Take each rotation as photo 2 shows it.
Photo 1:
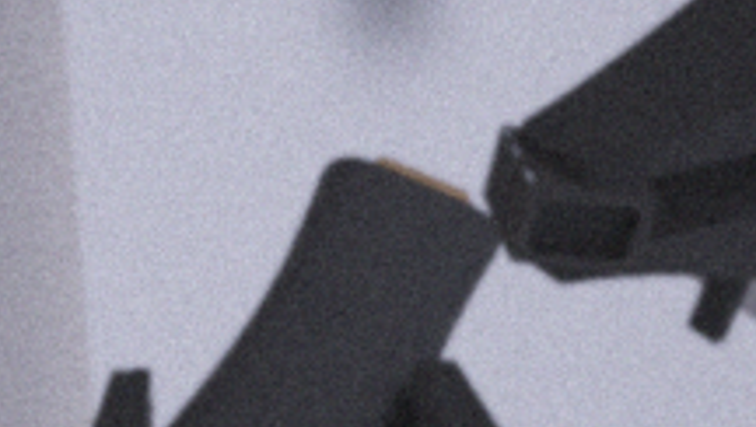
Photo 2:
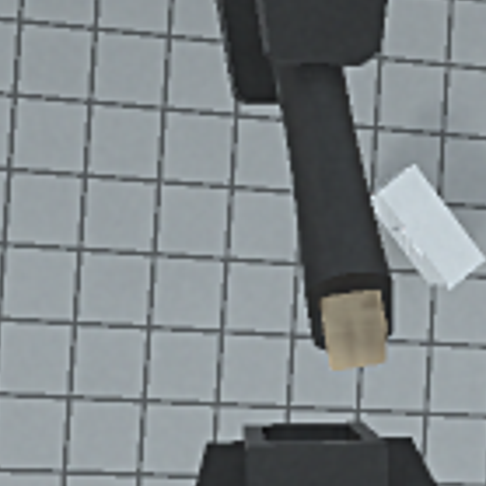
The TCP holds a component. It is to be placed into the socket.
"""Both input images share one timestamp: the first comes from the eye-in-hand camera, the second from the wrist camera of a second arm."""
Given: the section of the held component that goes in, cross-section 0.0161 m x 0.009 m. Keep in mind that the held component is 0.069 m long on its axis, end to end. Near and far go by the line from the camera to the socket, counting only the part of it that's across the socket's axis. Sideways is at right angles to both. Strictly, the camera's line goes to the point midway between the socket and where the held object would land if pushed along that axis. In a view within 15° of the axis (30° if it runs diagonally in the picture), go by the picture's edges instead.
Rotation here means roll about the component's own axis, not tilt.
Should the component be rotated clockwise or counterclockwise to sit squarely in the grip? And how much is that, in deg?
Clockwise, 12.9 degrees
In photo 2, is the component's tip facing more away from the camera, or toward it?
Toward
